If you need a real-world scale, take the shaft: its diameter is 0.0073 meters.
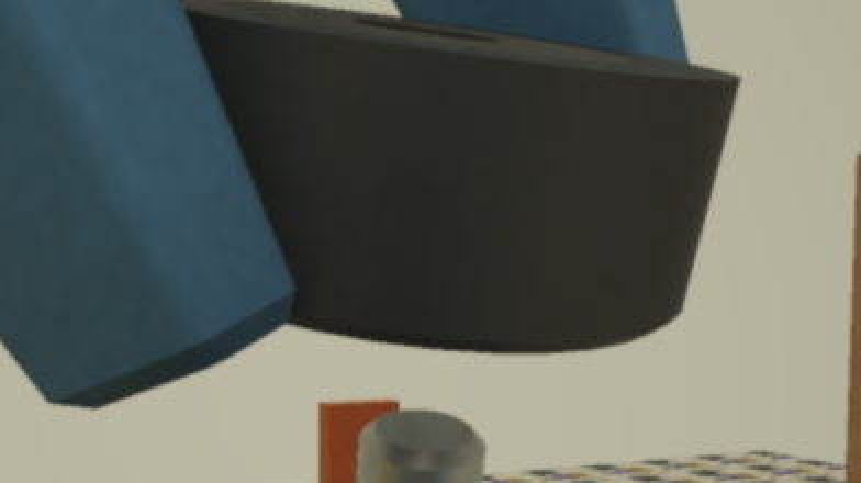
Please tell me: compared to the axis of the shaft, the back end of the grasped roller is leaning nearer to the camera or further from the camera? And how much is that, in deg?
further, 2 deg
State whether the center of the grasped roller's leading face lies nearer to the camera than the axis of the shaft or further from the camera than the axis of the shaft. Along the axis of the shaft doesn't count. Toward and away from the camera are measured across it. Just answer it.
further
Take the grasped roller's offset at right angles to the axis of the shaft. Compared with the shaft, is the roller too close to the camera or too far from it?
Too far
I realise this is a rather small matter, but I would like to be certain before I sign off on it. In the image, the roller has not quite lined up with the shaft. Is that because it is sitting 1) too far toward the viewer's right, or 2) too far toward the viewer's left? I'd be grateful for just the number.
2
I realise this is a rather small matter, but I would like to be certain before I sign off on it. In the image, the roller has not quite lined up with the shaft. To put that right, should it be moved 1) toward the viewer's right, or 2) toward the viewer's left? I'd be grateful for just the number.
1
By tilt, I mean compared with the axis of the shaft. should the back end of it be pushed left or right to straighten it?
left
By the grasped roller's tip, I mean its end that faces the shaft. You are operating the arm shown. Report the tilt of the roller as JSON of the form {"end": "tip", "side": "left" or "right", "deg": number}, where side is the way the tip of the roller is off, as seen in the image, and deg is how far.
{"end": "tip", "side": "left", "deg": 4}
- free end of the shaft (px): (423, 429)
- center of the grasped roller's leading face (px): (390, 258)
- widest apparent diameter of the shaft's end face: 100 px
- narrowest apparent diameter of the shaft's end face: 41 px
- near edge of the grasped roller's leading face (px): (376, 348)
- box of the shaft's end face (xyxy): [374, 409, 473, 451]
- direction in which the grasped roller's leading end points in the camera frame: [-0.13, 0.93, 0.35]
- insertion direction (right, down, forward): [-0.05, 0.93, 0.38]
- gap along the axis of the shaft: 9.5 mm
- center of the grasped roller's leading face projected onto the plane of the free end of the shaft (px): (378, 414)
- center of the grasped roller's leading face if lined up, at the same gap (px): (438, 270)
